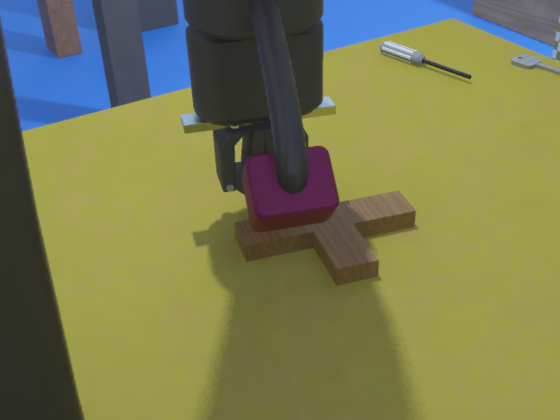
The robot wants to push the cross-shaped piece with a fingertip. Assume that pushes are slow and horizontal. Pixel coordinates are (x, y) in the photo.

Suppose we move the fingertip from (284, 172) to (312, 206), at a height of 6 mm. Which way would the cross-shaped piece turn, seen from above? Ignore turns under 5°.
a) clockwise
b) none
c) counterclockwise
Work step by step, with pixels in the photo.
In the photo, it goes mostly down.
The center of mass is at (325, 224).
The push's line passes through the center of mass.
Pushing down, through the center of mass, slides it with almost no turn.
Answer: b
